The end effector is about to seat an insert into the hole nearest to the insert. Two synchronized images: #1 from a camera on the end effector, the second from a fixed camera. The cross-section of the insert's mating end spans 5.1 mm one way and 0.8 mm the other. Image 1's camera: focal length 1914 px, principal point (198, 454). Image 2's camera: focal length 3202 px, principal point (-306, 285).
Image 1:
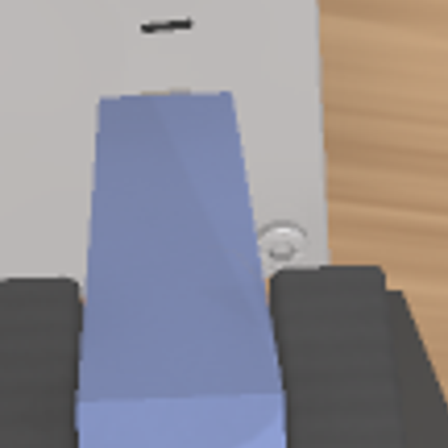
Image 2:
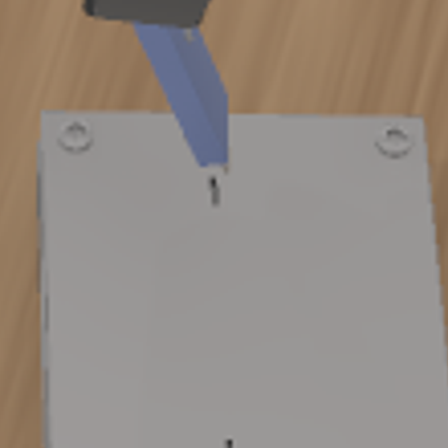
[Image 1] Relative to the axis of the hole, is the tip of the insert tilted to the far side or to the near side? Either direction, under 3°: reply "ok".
far side
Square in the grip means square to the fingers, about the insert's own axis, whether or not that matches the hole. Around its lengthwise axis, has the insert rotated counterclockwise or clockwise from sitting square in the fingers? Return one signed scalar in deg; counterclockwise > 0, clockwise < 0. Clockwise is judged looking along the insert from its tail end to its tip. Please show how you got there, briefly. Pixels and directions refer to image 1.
Across its tip, its midline runs from (139, 95) to (191, 93)
Square in the fingers, that would run from (139, 95) to (191, 93)
So it's rolled about 0°
So: 0
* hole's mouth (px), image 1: (167, 26)
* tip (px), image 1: (165, 94)
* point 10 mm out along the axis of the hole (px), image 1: (173, 82)
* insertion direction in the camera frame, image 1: [-0.07, -0.71, 0.70]
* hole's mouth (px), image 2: (213, 191)
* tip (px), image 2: (227, 160)
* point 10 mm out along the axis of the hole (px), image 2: (221, 158)
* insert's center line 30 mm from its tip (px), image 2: (181, 60)
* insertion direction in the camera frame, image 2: [0.02, 0.51, 0.86]
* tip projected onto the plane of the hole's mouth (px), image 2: (218, 196)
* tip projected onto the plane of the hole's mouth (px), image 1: (159, 33)
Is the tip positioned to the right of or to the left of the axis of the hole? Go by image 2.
right
